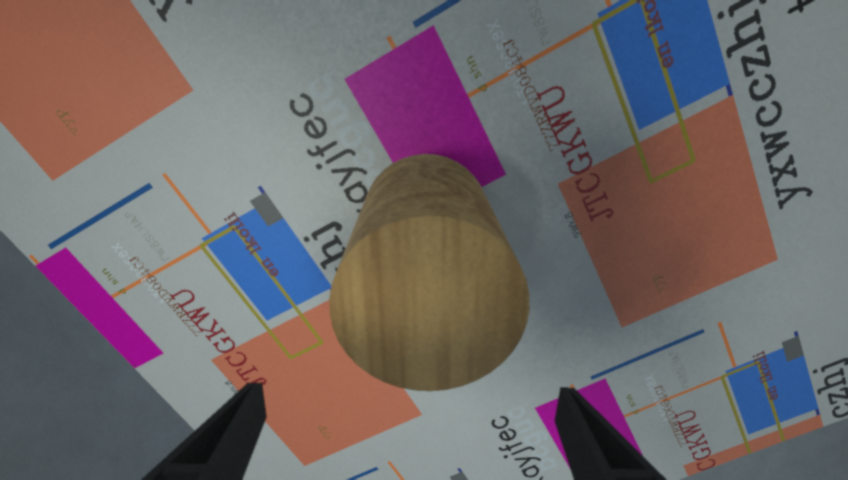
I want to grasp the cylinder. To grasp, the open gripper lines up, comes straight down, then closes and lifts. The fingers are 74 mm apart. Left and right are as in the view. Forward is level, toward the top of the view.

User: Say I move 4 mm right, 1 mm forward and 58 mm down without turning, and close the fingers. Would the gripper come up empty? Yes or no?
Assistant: No
